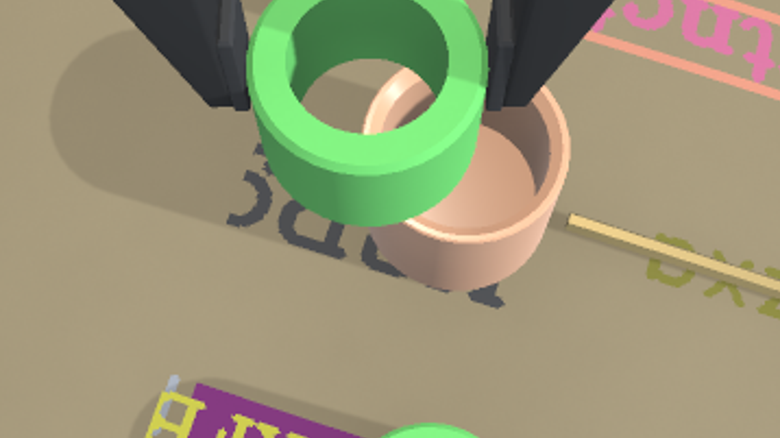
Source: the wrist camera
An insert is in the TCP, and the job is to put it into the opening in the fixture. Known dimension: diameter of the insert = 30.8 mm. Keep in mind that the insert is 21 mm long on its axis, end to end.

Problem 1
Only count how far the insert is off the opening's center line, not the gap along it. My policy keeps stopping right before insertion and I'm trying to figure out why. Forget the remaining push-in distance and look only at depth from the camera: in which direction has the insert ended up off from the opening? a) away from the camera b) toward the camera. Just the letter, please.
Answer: b
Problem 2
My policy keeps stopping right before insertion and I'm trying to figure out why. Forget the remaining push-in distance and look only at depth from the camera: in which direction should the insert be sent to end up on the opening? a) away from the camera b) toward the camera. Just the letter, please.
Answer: a
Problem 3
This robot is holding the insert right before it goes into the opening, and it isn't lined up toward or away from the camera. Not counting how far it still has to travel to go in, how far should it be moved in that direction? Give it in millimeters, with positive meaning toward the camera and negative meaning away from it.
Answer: -16.4 mm
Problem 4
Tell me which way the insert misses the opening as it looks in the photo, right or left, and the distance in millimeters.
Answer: Left, 15.6 millimeters
